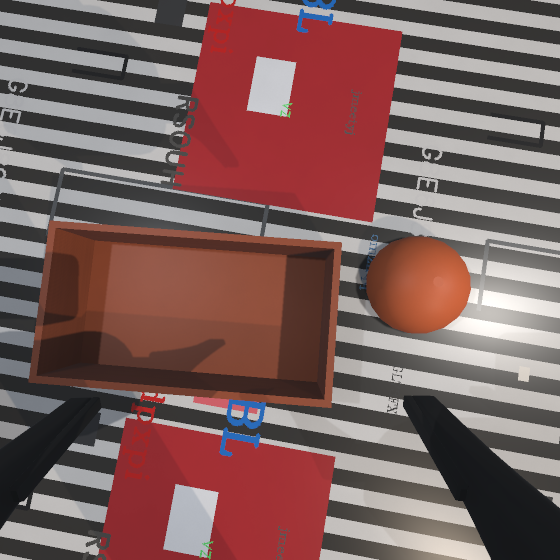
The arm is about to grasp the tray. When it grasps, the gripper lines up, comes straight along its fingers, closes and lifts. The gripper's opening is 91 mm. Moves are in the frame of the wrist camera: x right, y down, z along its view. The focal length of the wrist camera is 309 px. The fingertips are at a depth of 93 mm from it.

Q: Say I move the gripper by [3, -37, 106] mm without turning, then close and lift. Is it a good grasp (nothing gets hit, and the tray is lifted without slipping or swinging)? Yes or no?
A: Yes
